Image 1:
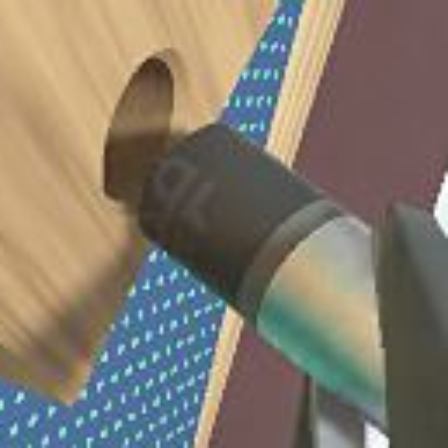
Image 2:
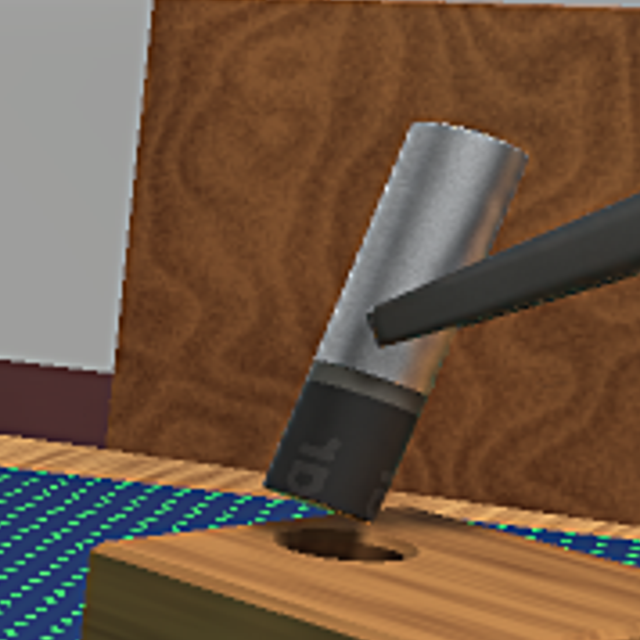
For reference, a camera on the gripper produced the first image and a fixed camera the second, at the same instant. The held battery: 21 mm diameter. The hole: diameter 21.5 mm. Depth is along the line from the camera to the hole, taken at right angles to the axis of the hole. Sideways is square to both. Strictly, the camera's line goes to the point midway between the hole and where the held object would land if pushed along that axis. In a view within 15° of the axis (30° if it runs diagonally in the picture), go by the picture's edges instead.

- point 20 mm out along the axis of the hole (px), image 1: (274, 171)
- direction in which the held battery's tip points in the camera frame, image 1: [-0.76, -0.59, 0.28]
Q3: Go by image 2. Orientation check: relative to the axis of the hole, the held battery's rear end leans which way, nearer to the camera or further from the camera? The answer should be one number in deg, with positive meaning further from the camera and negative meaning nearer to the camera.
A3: +14
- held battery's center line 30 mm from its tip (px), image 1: (337, 299)
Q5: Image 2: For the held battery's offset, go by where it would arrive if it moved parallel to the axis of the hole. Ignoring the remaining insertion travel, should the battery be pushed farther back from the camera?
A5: No.
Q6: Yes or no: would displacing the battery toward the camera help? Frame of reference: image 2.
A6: Yes
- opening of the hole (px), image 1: (148, 132)
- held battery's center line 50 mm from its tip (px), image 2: (425, 246)
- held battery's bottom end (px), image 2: (316, 506)
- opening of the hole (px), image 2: (345, 545)
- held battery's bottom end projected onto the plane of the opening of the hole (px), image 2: (313, 533)
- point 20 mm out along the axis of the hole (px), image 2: (360, 437)
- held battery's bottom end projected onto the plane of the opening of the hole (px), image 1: (159, 171)
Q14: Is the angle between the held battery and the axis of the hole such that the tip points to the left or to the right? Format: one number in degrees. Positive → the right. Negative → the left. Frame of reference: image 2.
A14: -14
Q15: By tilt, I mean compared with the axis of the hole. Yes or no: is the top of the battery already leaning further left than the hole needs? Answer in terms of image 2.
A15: no
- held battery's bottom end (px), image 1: (189, 180)
